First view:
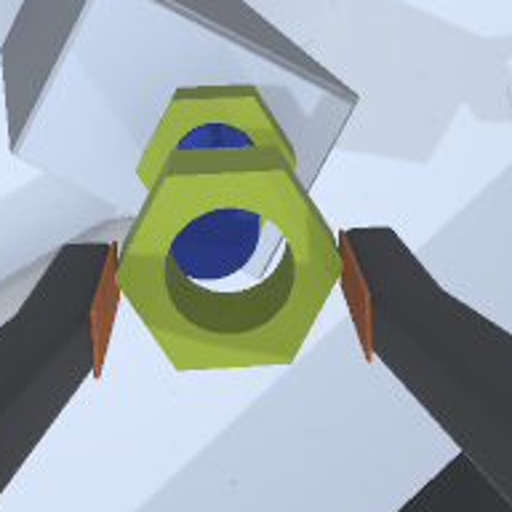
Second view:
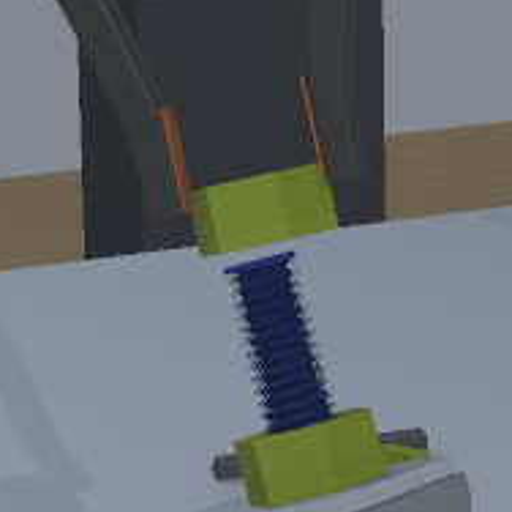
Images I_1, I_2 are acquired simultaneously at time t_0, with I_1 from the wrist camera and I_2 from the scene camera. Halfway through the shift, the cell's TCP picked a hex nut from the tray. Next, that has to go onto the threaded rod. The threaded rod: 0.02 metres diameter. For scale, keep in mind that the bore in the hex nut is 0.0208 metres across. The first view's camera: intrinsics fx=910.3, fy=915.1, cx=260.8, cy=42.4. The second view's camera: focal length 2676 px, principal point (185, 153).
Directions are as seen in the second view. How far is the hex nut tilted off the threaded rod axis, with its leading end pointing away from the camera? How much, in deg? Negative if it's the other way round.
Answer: 1
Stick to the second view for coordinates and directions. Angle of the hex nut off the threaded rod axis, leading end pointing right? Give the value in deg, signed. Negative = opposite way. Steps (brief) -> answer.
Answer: Leading end at (269, 242)
10 mm back along its center line: (261, 204)
If it were straight, that would be at (259, 204)
The difference has a component of 1.5 px right
At about 3.93 px/mm, that's 1.5 / 3.93 = 0.4 mm
Its back end leans asin(0.4 / 10) = 2° that way, so its leading end points left
Answer: -2
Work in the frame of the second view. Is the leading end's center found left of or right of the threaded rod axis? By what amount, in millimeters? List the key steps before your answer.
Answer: Leading end at (269, 242), threaded rod at (258, 259)
Gap along the axis ≈ 3.4 mm
Pushed straight on, it lands at (272, 255)
Its miss has a component of 14.9 px right
Scale that way ≈ 3.93 px/mm
Offset = 14.9 / 3.93 = 3.8 mm
Answer: right, 3.8 mm
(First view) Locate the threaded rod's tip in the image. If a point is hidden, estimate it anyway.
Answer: (207, 230)
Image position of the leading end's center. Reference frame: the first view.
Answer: (228, 235)
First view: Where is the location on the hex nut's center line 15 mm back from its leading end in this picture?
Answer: (229, 267)
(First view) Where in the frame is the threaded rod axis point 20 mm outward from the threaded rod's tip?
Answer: (201, 272)
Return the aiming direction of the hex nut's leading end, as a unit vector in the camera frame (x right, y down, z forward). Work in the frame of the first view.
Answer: [-0.05, -0.13, 0.99]
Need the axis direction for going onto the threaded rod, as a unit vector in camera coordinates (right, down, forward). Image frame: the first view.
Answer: [-0.01, -0.13, 0.99]
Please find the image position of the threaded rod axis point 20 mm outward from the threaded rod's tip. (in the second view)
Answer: (238, 183)
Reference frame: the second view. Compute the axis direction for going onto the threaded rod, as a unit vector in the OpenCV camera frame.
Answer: [0.25, 0.97, -0.03]
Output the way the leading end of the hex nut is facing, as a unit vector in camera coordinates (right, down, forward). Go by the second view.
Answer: [0.22, 0.98, -0.02]
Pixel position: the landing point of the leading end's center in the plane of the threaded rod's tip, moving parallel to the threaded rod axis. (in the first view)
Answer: (228, 229)
